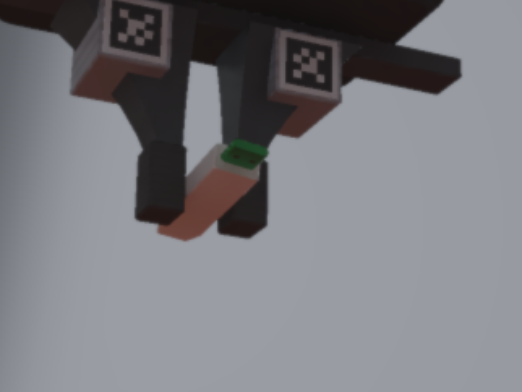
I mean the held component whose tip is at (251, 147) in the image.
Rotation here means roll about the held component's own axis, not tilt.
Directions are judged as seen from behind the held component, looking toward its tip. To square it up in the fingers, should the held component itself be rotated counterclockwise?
No
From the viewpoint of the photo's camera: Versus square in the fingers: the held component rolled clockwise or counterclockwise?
Clockwise
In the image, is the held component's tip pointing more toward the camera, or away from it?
Toward
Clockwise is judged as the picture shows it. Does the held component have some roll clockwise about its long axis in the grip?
Yes
